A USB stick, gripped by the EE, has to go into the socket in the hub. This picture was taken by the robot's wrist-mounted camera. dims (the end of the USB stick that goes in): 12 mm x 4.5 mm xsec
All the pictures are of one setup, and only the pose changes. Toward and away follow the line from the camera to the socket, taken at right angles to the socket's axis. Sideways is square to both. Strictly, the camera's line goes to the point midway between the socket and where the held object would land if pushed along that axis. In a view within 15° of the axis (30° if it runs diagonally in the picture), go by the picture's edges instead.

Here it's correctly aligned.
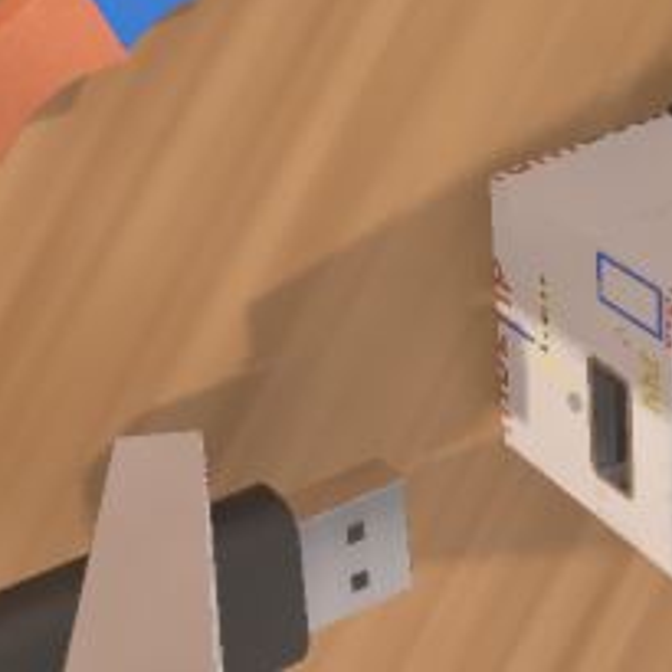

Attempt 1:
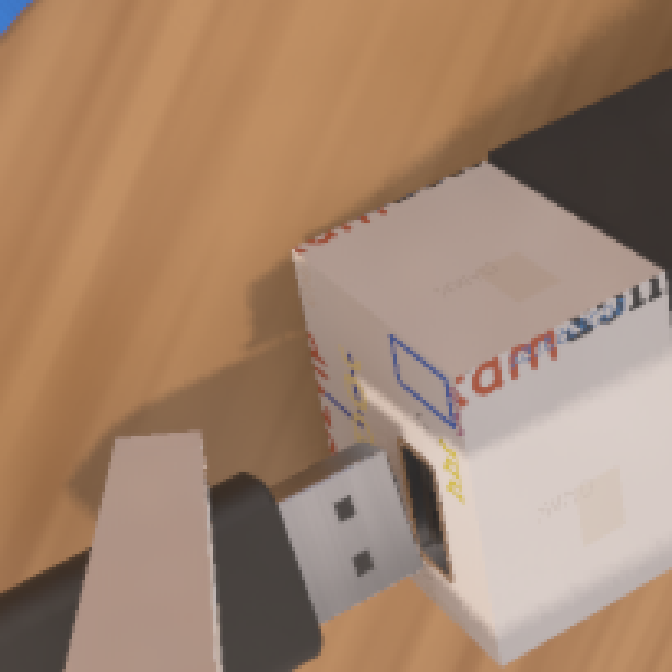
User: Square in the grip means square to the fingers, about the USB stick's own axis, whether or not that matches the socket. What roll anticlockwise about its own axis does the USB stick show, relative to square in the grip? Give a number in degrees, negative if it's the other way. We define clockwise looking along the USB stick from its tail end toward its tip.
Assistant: 19
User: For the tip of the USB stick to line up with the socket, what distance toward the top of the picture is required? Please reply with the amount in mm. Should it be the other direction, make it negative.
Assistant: -1.9
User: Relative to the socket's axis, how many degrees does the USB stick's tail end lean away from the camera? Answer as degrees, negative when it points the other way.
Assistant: 0
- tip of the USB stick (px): (394, 502)
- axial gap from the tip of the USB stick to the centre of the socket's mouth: 3.1 mm

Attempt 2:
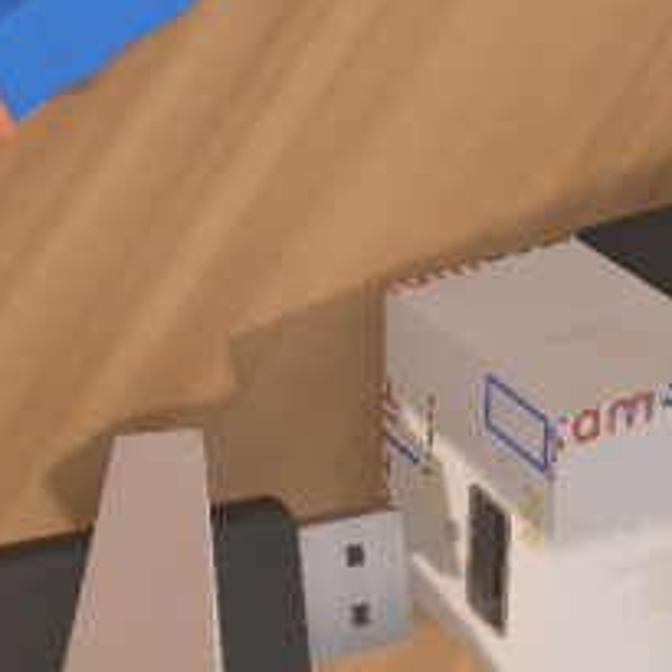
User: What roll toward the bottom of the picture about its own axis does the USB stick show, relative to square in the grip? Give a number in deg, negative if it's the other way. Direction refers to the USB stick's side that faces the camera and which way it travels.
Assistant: -23
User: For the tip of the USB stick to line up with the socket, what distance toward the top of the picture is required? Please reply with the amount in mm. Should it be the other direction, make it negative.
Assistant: -1.8
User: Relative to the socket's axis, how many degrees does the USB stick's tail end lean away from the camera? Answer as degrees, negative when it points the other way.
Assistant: -4
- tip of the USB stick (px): (396, 570)
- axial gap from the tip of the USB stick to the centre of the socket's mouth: 8.8 mm

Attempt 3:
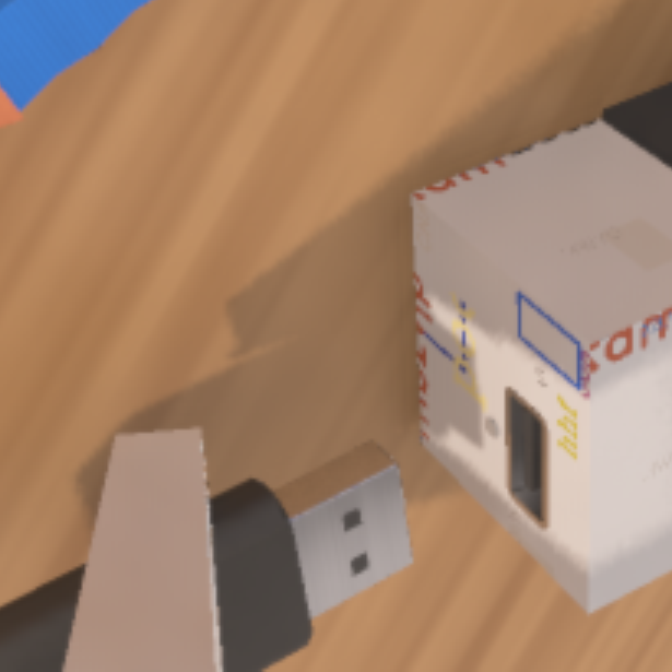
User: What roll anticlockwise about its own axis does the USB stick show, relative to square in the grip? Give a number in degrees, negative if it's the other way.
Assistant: -3
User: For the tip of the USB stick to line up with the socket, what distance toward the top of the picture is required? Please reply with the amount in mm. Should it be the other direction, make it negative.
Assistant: -1.7
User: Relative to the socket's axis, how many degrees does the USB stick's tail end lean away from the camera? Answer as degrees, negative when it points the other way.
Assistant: 3
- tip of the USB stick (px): (394, 500)
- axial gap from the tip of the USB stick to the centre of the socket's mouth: 14.9 mm

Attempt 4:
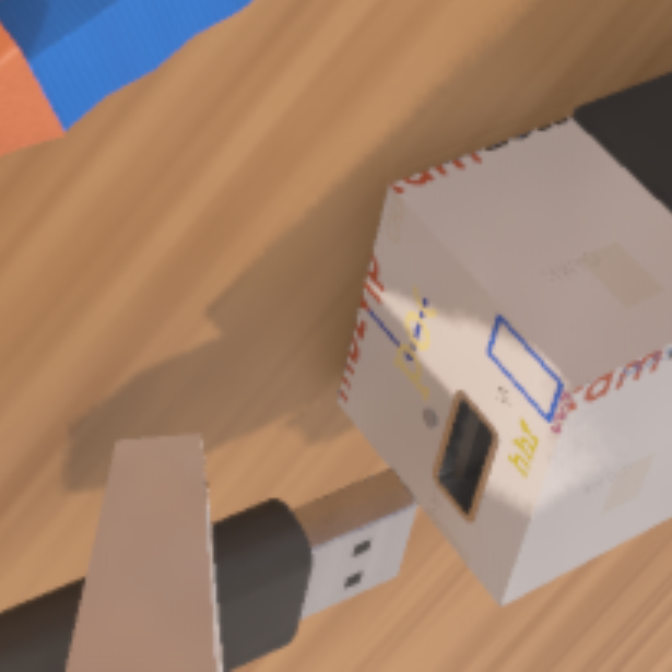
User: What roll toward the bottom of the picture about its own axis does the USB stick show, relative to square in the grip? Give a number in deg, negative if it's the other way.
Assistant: 23
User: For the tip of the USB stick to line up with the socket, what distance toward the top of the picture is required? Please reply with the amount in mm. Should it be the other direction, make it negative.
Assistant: 2.6
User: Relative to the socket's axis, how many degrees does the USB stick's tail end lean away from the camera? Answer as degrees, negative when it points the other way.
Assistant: 4
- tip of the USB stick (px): (396, 521)
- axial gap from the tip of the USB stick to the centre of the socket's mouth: 10.4 mm

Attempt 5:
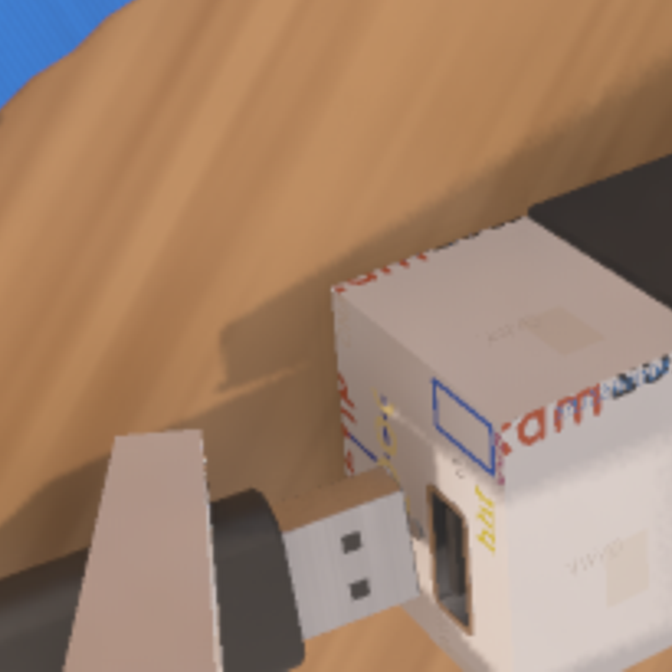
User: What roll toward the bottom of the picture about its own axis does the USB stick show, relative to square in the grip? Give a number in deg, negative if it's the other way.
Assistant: 0
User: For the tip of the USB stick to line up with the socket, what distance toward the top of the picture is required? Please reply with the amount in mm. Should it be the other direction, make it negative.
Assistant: -4.0
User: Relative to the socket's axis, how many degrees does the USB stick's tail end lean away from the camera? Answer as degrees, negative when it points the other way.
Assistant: 10
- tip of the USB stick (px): (403, 529)
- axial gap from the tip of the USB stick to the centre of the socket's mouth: 5.0 mm

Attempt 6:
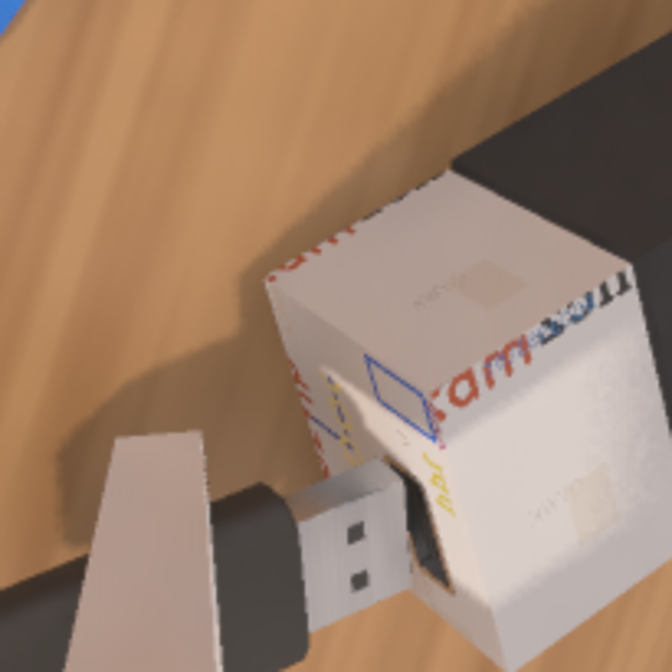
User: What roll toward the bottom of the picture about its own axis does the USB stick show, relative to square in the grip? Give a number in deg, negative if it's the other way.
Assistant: 0
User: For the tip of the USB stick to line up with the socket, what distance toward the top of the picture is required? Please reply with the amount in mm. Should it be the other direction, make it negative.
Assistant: -1.4
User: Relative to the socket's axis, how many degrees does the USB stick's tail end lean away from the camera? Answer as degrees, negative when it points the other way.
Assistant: -5
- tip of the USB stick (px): (396, 521)
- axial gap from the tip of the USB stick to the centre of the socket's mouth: 2.1 mm

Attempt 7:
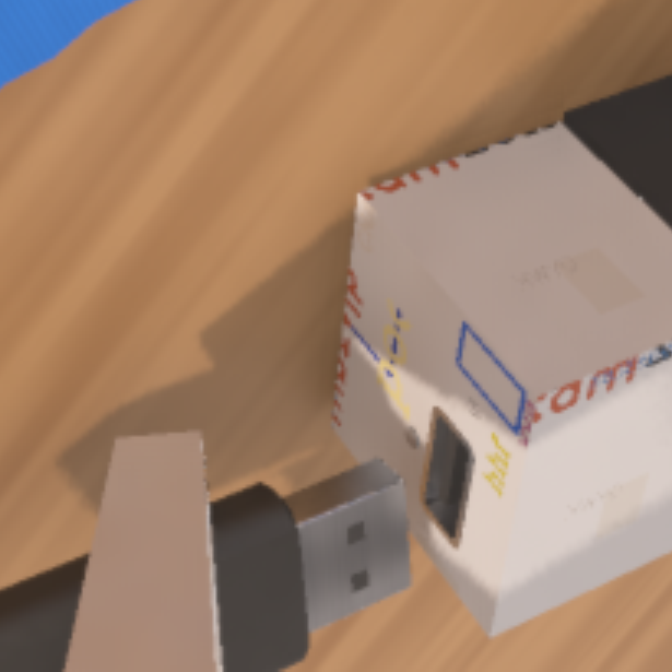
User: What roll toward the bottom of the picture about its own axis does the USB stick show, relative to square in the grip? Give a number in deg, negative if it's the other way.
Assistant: 0
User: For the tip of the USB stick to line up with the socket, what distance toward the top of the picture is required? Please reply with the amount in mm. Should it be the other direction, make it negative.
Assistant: 1.8
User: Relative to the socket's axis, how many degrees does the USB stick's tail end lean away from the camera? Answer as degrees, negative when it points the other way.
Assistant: 0
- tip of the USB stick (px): (396, 521)
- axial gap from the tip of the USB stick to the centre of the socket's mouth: 4.0 mm
